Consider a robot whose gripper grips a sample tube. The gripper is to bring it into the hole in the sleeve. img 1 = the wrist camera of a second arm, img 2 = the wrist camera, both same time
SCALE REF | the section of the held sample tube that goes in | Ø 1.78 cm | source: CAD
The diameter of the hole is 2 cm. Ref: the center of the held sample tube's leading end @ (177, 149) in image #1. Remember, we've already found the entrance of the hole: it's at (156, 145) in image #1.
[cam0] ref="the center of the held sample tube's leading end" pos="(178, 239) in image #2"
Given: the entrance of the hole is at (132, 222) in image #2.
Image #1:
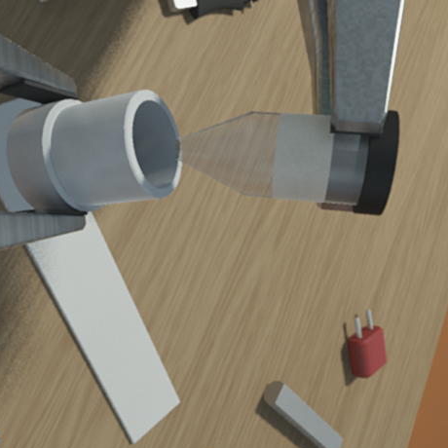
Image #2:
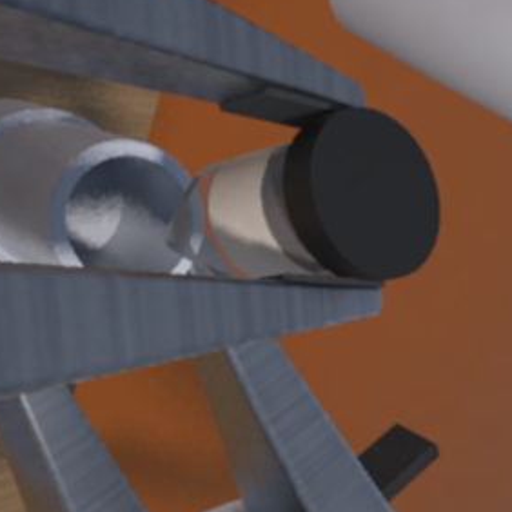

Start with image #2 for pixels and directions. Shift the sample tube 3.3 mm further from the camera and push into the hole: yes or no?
No. That move goes the wrong way. Swing the sample tube's tail end 18° toward the bottom of the picture and 6° further from the camera, pivoting on its tip. Shift the sample tube 3.3 mm nearer to the camera. Then push it straight in.
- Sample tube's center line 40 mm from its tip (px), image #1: (362, 162)
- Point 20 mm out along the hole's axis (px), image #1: (236, 132)
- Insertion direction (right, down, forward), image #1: [-0.90, 0.01, 0.43]
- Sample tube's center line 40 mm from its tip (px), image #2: (354, 200)
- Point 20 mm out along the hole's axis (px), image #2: (214, 250)
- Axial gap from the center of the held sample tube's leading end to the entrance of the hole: 6.8 mm
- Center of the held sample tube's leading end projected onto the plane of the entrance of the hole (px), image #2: (152, 230)
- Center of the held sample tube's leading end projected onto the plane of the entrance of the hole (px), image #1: (151, 153)
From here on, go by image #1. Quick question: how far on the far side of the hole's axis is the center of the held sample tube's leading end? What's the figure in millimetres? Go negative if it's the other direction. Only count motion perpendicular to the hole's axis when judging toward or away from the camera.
-2.9
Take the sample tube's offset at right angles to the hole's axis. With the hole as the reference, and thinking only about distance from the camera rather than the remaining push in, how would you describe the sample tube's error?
Closer to the camera than the target
